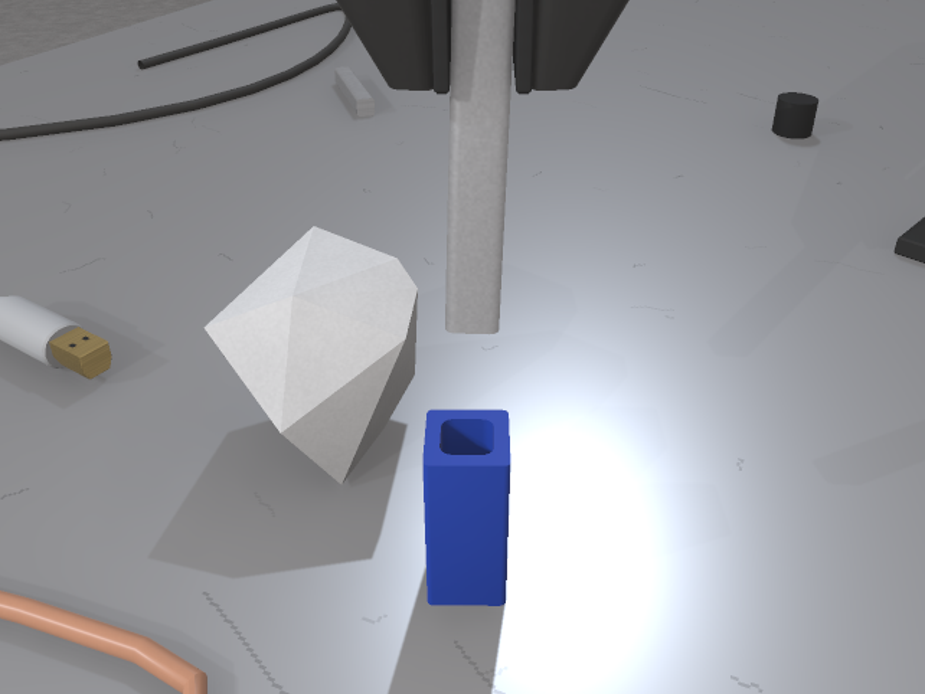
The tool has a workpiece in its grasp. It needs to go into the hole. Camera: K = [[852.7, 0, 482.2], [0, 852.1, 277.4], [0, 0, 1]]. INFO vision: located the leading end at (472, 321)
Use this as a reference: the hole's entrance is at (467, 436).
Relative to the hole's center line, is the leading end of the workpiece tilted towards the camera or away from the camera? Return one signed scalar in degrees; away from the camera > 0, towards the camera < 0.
-6.2
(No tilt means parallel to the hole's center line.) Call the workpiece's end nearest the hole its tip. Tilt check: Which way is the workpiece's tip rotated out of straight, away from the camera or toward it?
The tip is rotated 6.2° toward the camera.
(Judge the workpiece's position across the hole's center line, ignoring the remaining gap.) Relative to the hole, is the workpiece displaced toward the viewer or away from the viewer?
Toward the viewer
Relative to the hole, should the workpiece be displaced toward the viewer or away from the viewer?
Away from the viewer
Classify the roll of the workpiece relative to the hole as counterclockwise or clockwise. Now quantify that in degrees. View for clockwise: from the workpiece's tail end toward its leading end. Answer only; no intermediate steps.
0.0°
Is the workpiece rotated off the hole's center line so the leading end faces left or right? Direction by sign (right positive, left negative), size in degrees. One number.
-1.6
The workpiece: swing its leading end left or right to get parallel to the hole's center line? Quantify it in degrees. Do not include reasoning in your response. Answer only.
1.6° right
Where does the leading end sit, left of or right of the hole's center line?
right
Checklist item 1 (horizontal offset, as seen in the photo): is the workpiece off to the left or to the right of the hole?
Right
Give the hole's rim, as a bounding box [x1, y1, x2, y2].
[439, 419, 494, 455]
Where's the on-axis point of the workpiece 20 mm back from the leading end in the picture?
(476, 194)
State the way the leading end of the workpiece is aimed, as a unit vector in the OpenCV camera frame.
[-0.04, 0.92, 0.40]
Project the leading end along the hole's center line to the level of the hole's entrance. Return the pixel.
(471, 443)
